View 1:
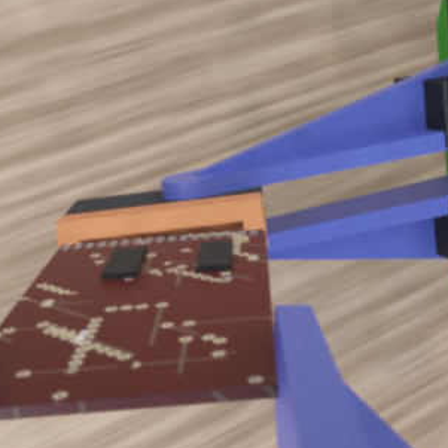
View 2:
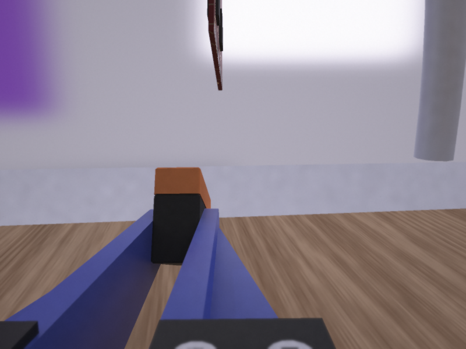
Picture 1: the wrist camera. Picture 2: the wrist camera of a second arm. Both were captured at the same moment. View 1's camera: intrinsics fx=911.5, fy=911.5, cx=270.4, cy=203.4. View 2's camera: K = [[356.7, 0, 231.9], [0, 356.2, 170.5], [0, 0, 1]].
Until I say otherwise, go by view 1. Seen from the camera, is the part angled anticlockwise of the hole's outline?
No

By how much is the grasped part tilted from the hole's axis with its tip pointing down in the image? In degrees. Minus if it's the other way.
0

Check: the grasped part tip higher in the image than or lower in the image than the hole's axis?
higher

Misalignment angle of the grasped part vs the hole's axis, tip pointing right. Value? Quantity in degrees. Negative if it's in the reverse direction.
0

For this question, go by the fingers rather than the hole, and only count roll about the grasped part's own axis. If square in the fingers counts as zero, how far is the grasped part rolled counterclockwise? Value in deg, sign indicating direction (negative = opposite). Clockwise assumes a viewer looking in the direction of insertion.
5

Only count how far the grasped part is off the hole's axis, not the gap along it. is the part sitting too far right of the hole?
yes
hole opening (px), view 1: x=162, y=236
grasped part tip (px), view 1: x=164, y=240
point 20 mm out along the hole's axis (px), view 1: x=152, y=262
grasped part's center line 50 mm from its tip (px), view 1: x=126, y=346
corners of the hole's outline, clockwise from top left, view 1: x=79, y=241, x=243, y=222, x=244, y=232, x=81, y=251
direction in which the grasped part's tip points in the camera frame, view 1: [-0.02, -0.21, 0.98]
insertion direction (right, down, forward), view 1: [-0.02, -0.21, 0.98]
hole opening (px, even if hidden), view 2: x=188, y=186
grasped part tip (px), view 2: x=216, y=65
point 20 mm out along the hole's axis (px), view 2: x=189, y=128
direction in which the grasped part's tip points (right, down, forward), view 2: [0.01, 0.96, -0.27]
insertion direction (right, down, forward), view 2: [0.01, 0.96, -0.27]
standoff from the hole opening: 40.4 mm
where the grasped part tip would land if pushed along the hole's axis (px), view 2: x=216, y=182
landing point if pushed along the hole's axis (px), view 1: x=180, y=193

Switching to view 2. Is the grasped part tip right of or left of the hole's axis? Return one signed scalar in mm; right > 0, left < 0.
8.6

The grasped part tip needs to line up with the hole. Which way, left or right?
left

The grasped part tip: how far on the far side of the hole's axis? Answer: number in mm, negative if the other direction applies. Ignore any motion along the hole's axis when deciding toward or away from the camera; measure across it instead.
-6.2
